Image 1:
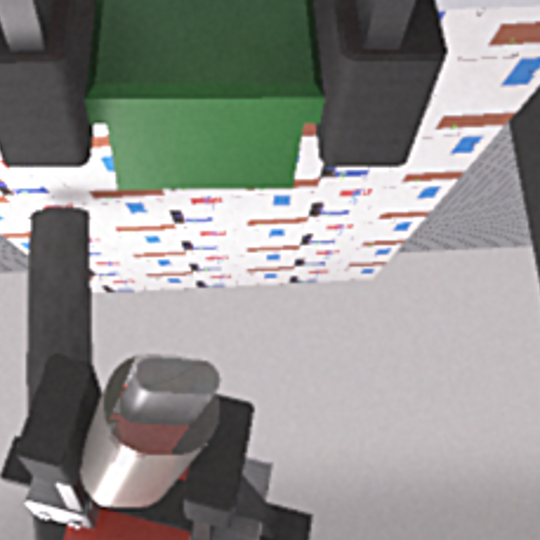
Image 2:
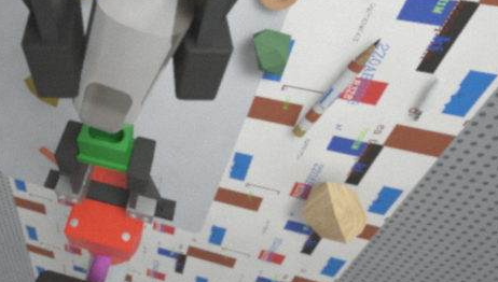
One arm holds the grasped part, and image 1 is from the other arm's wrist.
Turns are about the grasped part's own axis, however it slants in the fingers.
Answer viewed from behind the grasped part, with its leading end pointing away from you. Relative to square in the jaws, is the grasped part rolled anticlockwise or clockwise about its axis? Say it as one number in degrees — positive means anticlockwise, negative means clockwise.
-15
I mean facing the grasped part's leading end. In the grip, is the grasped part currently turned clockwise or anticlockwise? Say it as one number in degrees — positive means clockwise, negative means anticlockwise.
-15
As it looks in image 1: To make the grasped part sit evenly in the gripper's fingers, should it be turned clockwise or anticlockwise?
Clockwise
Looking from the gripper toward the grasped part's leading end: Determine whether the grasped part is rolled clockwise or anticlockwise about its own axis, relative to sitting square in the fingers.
Clockwise
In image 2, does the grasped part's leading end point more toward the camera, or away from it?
Away
